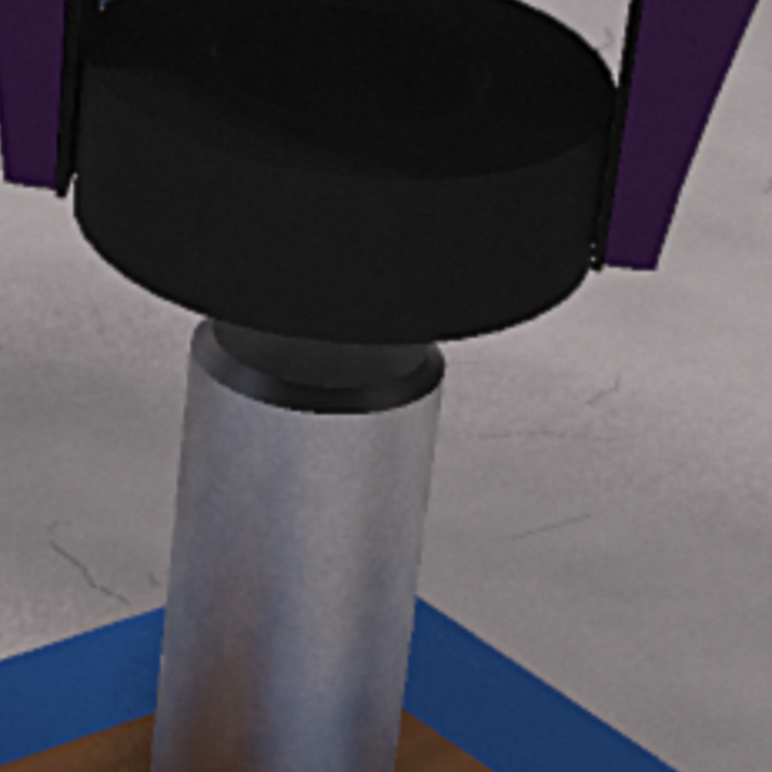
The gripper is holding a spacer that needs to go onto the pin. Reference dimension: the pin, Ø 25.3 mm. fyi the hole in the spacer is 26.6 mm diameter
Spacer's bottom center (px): (333, 225)
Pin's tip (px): (320, 336)
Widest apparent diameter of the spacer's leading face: 520 px
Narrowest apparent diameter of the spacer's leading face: 226 px
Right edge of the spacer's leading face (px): (592, 254)
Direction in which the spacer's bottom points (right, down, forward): [-0.10, 0.80, 0.59]
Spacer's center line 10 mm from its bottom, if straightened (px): (344, 130)
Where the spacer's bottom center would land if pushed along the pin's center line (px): (322, 327)
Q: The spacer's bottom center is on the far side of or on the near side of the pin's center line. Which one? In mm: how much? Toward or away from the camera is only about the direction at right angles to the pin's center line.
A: Far side, 2 mm
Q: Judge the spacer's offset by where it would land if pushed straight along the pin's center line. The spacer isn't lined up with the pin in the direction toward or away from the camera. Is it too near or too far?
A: Too far
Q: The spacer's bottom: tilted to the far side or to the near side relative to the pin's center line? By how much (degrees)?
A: 0°
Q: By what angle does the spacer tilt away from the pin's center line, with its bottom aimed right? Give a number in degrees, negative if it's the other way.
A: 0
